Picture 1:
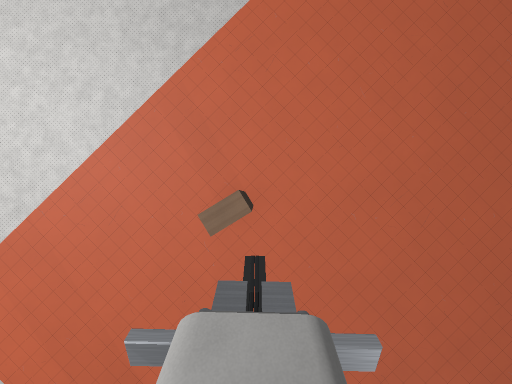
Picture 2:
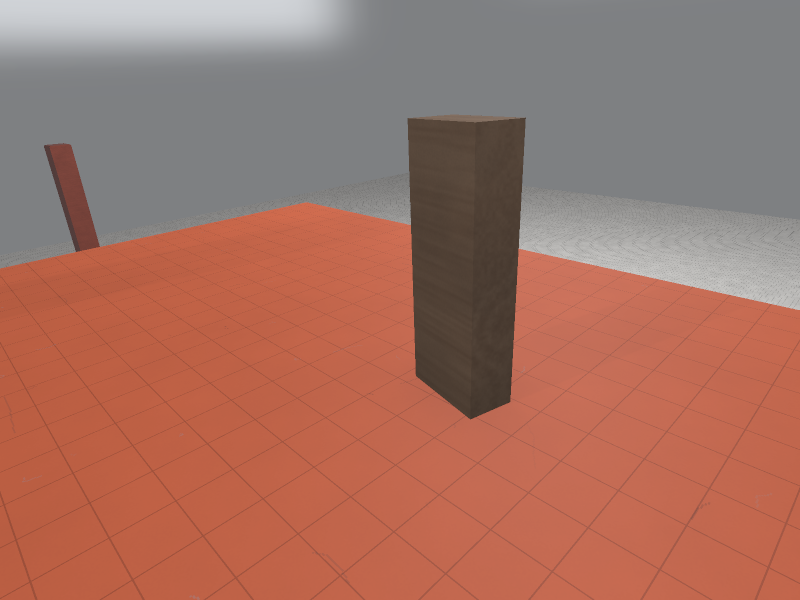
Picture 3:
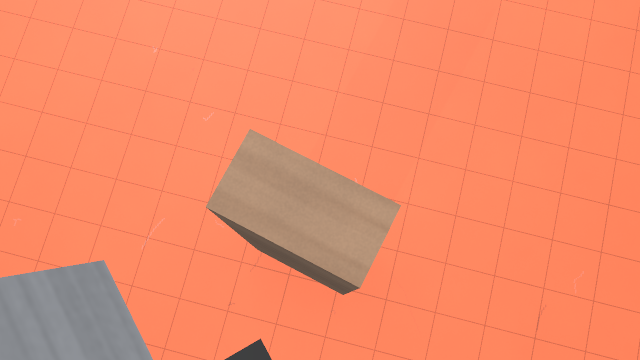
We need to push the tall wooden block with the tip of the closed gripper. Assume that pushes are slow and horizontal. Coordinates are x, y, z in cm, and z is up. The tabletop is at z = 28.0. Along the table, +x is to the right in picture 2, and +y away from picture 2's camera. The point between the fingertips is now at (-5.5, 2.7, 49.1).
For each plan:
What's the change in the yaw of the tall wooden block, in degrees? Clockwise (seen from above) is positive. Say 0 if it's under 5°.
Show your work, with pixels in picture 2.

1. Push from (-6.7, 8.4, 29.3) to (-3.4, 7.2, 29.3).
Center of mass: (461, 267)
Path: (384, 342) to (446, 351)
Looking along the push, its line passes 1.2 cm left of the center of mass.
Pushing on the left turns it clockwise.
Answer: 13
